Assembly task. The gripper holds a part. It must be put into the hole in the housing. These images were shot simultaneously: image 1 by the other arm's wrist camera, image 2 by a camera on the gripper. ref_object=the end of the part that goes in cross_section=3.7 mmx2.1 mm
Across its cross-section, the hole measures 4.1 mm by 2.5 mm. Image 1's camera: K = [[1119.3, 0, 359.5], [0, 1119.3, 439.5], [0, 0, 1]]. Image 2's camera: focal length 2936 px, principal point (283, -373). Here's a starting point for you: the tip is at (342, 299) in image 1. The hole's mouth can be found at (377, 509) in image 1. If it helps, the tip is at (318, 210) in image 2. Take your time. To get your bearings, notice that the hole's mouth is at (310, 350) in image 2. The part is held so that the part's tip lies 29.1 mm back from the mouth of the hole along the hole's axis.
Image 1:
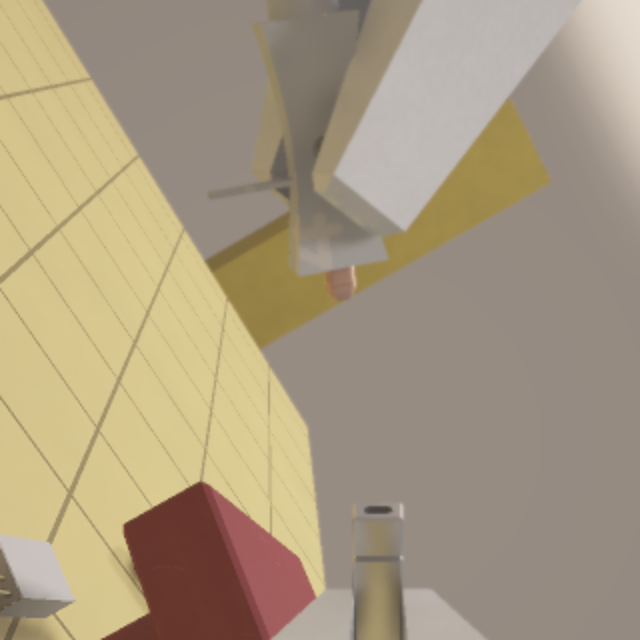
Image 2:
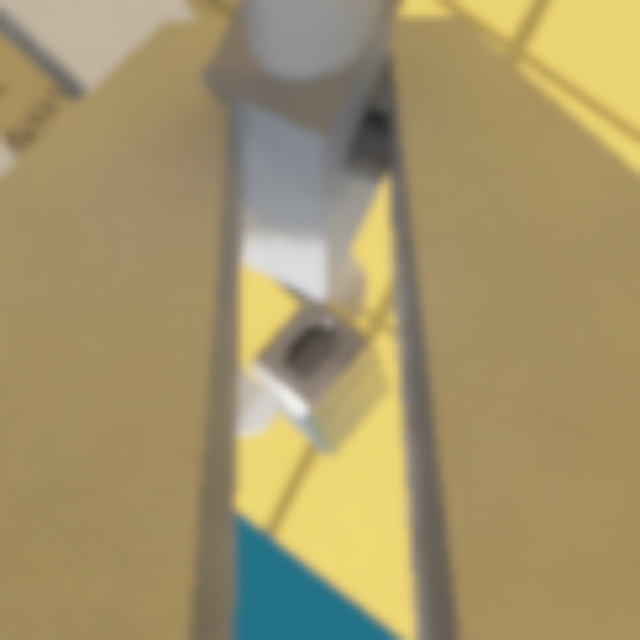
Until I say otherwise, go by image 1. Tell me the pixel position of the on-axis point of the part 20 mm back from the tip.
(320, 134)
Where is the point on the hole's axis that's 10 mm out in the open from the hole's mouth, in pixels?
(377, 440)
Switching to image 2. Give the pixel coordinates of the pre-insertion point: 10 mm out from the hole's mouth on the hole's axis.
(298, 325)
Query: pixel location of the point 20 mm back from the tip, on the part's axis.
(316, 95)
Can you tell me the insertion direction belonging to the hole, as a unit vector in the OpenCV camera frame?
[0.09, 0.38, 0.92]
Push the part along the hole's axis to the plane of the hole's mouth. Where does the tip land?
(352, 298)
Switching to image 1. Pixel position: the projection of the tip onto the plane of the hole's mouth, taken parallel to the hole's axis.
(346, 510)
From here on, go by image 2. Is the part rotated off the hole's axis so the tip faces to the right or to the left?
Left
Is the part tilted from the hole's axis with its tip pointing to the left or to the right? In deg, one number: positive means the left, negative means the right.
4
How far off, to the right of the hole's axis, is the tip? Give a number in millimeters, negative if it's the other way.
3
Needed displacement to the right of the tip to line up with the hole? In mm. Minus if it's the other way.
-3
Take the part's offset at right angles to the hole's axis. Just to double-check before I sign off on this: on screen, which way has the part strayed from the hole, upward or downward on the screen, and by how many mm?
Upward, 3 mm
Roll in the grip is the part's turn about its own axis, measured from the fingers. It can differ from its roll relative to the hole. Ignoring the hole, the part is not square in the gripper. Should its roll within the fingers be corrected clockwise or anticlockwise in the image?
Anticlockwise
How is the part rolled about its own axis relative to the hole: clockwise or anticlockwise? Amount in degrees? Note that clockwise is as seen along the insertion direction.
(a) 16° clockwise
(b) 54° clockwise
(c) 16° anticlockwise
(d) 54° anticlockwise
c
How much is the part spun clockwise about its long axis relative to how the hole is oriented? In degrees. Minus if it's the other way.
-16
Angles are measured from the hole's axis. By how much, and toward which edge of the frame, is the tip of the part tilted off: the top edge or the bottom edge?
5° toward the bottom edge
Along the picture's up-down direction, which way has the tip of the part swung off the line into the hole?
Downward
